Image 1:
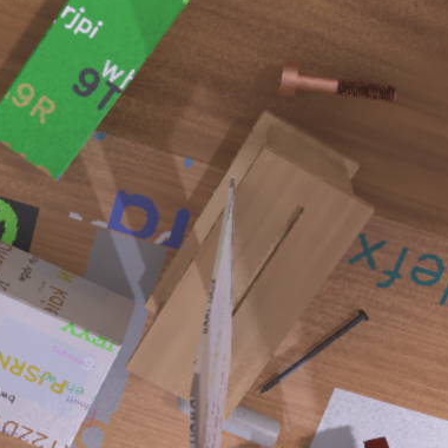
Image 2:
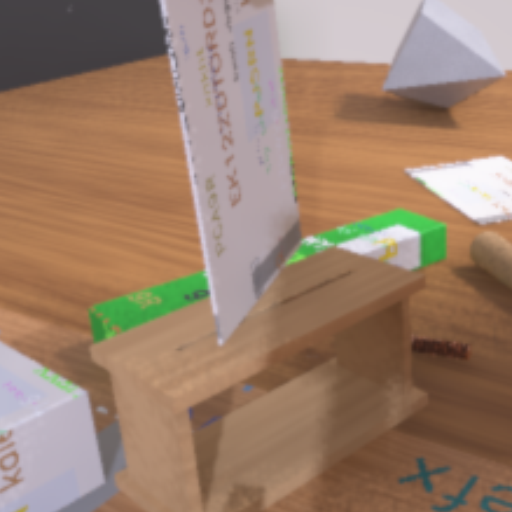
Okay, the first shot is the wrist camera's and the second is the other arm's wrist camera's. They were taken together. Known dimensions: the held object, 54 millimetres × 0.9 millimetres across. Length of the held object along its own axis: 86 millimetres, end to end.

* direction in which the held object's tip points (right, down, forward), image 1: [0.09, -0.37, 0.92]
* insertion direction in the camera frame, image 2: [0.06, 0.92, 0.38]
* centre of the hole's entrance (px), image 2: (273, 305)
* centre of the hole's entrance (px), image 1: (247, 289)
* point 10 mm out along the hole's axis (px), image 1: (246, 307)
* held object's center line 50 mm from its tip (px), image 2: (237, 85)
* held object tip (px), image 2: (265, 289)
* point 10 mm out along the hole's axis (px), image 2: (270, 267)
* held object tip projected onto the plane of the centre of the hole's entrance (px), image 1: (231, 268)
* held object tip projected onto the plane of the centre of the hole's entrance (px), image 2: (265, 294)
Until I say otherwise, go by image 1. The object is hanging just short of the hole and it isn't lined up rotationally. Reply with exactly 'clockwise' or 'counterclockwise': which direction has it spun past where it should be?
counterclockwise
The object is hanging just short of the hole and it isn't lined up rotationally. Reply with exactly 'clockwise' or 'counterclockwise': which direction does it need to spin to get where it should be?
clockwise
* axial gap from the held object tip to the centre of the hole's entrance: 1 mm
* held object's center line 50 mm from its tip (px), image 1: (213, 392)
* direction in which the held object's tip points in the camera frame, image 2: [0.10, 0.91, 0.41]
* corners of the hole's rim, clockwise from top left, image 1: (297, 207), (303, 210), (200, 364), (195, 361)
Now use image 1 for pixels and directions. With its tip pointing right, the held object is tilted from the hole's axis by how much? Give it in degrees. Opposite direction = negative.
1
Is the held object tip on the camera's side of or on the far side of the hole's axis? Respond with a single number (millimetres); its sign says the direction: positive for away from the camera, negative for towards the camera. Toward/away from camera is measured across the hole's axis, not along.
-6
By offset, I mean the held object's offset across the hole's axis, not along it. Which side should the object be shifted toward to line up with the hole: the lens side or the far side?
the far side
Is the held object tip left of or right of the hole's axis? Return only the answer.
left
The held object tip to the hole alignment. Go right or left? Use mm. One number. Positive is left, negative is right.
-5
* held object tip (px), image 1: (231, 270)
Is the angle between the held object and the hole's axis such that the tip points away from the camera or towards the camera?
towards
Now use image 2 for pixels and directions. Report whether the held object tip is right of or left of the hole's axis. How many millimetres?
left, 2 mm
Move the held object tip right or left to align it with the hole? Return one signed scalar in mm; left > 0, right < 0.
-2
